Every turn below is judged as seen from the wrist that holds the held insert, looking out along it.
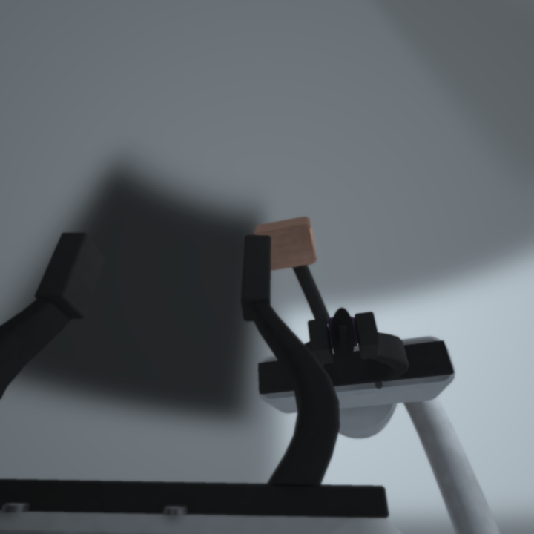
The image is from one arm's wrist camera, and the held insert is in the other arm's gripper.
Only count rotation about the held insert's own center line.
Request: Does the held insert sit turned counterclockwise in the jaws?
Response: yes
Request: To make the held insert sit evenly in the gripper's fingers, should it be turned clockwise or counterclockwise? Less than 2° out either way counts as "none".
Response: clockwise
